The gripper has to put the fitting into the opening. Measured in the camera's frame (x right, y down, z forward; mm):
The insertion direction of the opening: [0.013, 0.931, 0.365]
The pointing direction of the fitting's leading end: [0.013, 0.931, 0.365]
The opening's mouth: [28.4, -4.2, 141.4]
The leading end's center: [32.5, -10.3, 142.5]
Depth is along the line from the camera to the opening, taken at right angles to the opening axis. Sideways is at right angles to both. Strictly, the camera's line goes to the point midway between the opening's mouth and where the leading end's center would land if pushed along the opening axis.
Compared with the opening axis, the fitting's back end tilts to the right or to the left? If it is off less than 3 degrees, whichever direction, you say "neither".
neither
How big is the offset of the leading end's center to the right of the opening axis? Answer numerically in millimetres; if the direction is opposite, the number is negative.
3
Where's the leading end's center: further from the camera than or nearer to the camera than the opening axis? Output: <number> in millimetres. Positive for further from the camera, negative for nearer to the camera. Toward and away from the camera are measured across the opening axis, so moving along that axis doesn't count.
4
